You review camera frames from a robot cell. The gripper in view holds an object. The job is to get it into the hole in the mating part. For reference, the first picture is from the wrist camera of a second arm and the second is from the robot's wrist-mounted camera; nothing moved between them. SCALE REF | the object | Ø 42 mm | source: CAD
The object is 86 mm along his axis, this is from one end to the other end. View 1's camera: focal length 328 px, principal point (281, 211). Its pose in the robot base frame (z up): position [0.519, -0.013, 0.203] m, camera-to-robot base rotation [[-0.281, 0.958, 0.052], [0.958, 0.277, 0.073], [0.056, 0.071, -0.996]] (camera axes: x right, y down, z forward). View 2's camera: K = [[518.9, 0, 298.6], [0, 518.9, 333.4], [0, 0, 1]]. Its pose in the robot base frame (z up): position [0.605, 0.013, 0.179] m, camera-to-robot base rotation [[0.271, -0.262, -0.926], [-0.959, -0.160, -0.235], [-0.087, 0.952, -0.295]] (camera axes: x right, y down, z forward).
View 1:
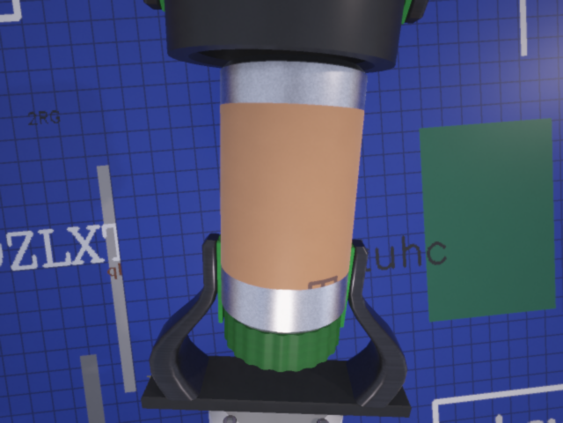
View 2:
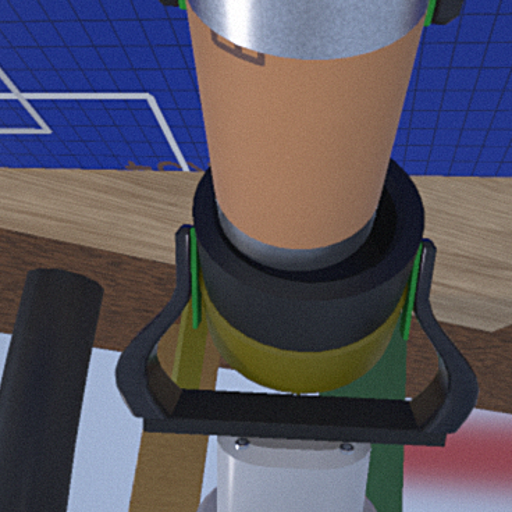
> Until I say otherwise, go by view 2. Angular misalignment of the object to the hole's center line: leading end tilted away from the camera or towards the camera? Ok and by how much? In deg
4° away
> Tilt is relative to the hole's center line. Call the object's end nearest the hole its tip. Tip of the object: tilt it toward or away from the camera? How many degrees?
Toward, 4°
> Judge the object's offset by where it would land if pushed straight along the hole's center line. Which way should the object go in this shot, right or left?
It should go right.
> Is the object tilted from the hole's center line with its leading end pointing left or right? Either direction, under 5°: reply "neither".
neither
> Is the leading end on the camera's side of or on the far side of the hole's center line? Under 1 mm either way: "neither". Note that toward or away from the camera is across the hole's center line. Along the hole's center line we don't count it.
Camera's side
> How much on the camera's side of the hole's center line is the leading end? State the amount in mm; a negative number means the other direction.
+4.0
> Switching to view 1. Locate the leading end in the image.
(293, 68)
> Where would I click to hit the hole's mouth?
(281, 64)
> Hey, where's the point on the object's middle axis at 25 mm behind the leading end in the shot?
(289, 156)
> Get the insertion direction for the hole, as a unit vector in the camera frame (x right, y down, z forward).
[0.05, -0.95, -0.31]
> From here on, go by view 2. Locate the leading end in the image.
(296, 210)
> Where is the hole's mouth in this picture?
(309, 205)
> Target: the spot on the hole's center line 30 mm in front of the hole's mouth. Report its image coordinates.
(317, 110)
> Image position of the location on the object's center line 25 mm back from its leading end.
(300, 138)
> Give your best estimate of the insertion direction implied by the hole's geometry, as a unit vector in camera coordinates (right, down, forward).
[-0.04, 0.52, 0.85]
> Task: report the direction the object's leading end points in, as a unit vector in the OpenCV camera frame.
[-0.04, 0.45, 0.89]
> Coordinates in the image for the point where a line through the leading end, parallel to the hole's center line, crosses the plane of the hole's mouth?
(296, 214)
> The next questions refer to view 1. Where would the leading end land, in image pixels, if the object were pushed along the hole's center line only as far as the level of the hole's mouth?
(294, 63)
